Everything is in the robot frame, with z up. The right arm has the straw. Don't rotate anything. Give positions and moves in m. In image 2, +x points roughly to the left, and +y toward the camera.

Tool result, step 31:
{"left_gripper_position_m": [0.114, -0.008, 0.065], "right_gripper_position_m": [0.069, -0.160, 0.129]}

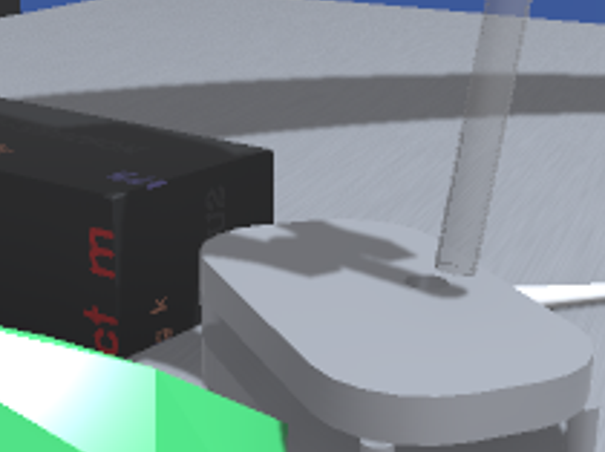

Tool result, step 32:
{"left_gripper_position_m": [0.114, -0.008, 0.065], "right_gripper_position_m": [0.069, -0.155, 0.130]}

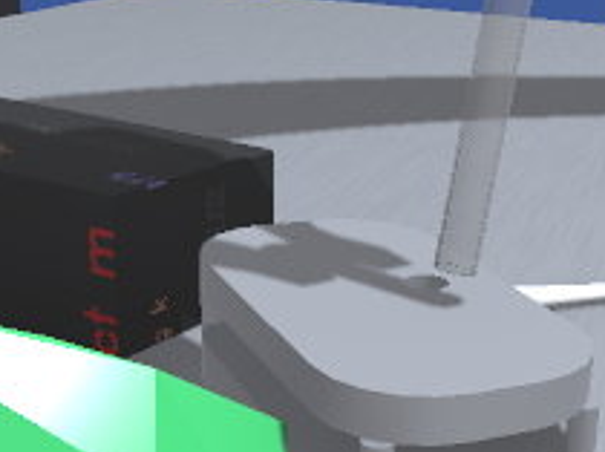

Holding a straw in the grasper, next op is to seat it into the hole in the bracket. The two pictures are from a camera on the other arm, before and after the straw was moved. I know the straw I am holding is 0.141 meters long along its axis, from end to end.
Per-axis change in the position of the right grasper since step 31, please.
[0.000, 0.005, 0.001]
